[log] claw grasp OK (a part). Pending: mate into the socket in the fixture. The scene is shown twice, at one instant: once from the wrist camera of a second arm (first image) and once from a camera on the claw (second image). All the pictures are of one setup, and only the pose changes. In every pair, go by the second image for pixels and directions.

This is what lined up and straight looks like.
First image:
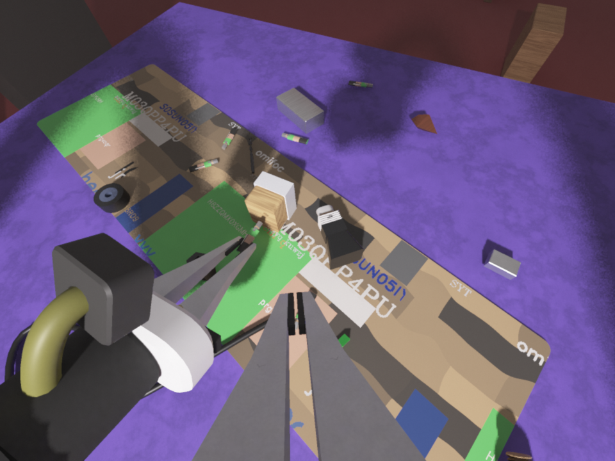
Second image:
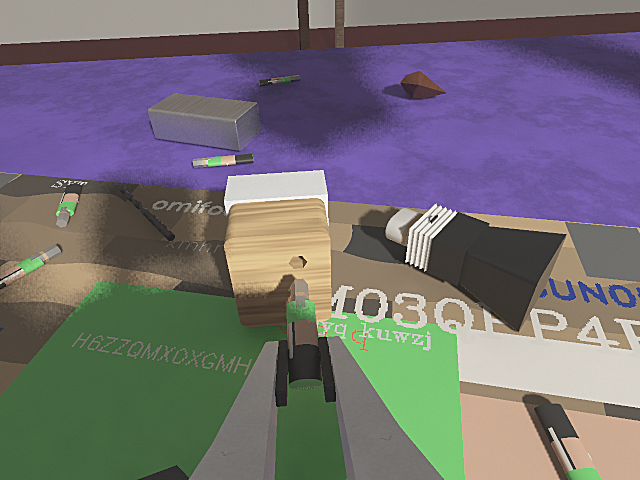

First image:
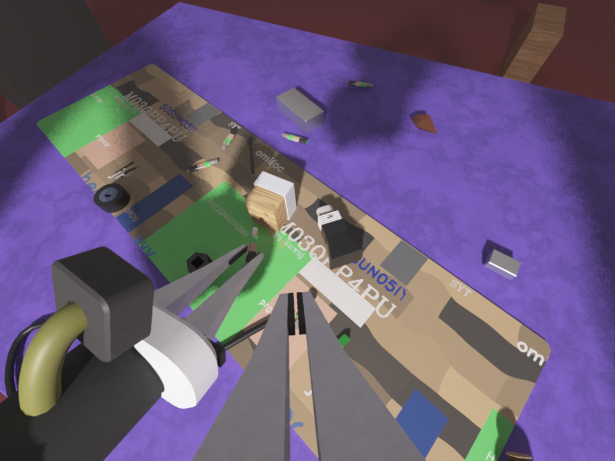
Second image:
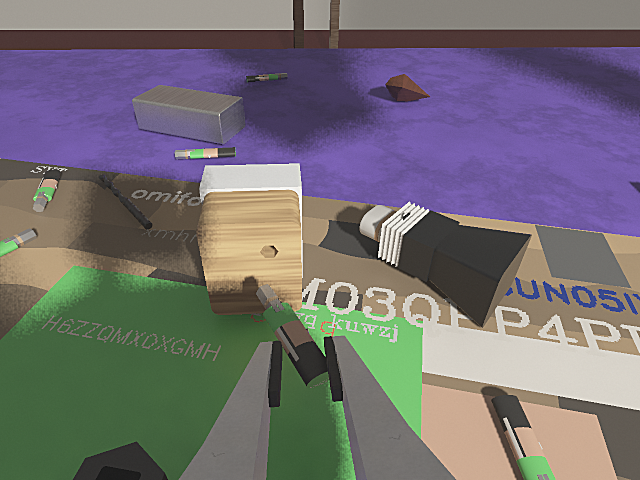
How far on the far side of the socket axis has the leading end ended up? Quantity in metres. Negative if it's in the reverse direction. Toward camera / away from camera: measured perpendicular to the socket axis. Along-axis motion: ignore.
0.0009

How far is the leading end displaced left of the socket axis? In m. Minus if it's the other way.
0.0015
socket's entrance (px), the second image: (269, 251)
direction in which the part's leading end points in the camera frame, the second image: [-0.49, -0.55, 0.67]

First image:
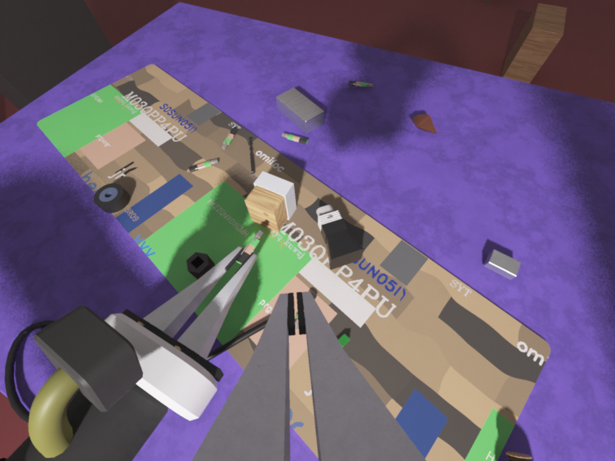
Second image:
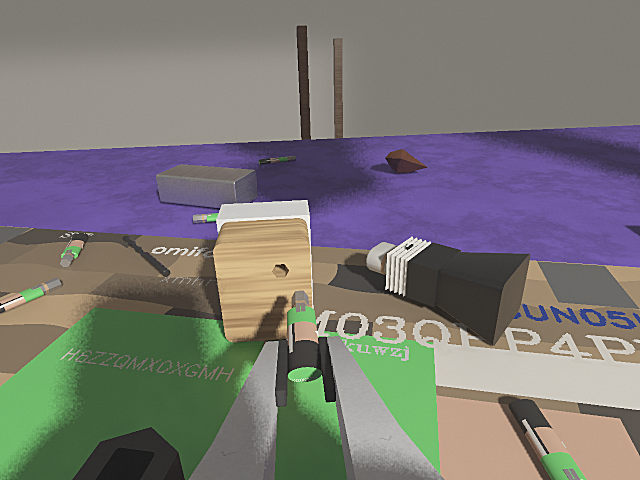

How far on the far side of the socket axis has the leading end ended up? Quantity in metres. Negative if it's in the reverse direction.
-0.0009

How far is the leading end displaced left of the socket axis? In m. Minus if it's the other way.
-0.0065

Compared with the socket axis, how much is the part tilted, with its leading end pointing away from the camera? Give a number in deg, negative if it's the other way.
0
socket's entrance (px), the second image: (280, 270)
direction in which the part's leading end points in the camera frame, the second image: [-0.08, -0.42, 0.91]

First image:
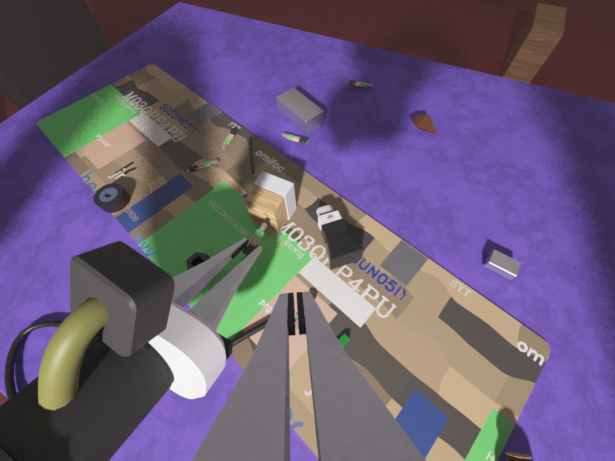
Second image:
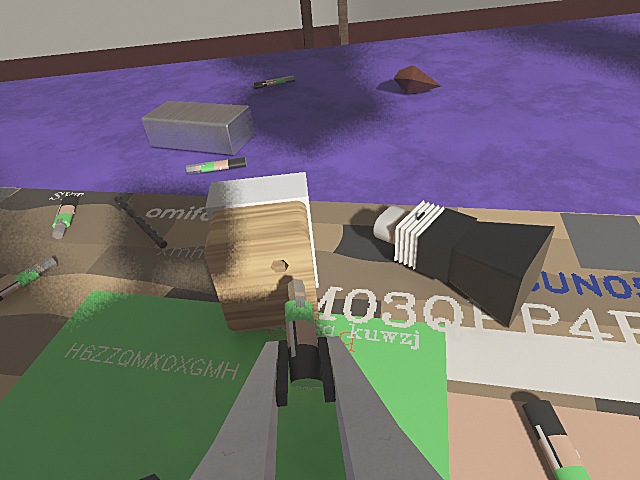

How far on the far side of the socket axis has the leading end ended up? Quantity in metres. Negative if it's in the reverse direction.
-0.0010

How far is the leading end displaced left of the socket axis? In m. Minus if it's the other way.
-0.0053

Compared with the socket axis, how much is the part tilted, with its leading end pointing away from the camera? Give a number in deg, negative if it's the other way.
0
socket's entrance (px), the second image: (279, 266)
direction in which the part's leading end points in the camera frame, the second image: [-0.12, -0.61, 0.78]

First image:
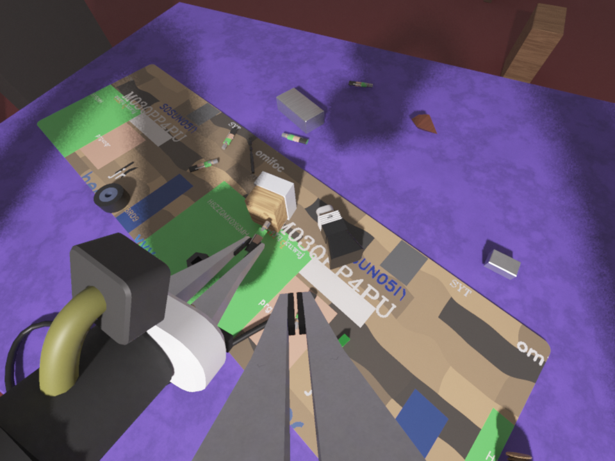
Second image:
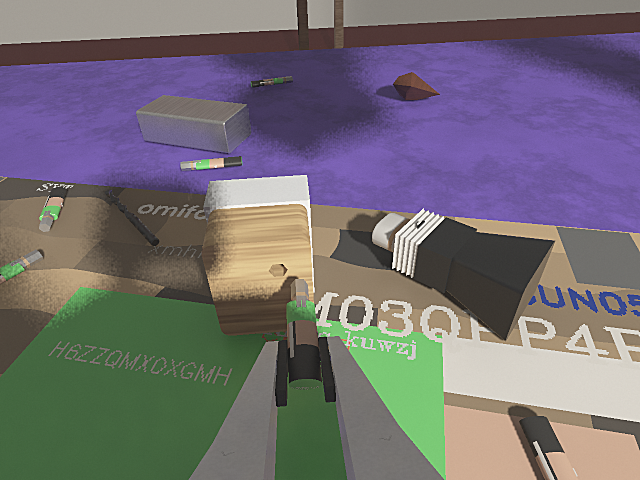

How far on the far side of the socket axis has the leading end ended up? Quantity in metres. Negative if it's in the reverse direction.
0.0003

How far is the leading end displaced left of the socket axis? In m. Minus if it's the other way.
-0.0068

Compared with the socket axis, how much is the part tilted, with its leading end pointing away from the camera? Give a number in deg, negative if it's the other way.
0
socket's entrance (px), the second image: (278, 270)
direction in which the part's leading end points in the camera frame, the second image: [-0.08, -0.62, 0.78]

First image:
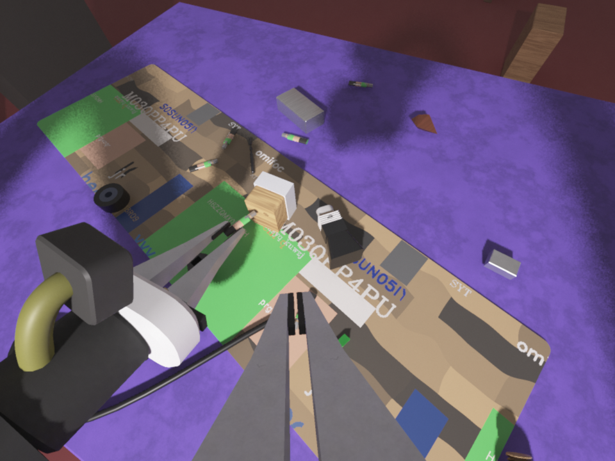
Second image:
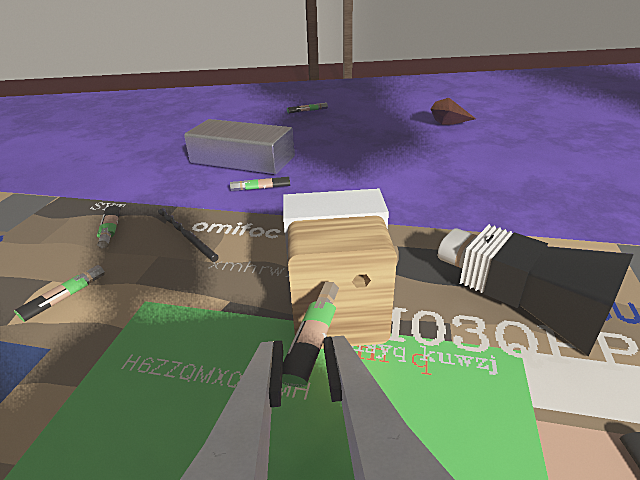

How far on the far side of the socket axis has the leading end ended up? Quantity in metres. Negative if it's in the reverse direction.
-0.0026

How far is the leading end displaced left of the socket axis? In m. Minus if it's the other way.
0.0102
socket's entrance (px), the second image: (361, 281)
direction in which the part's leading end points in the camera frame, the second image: [0.30, -0.57, 0.77]
